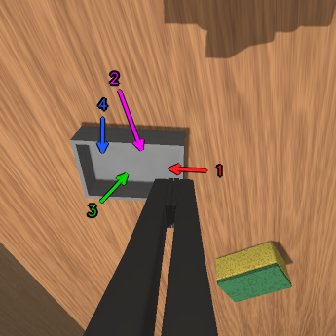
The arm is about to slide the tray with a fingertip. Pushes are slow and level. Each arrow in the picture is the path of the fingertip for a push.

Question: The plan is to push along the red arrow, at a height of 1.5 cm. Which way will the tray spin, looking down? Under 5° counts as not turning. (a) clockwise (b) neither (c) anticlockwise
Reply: b
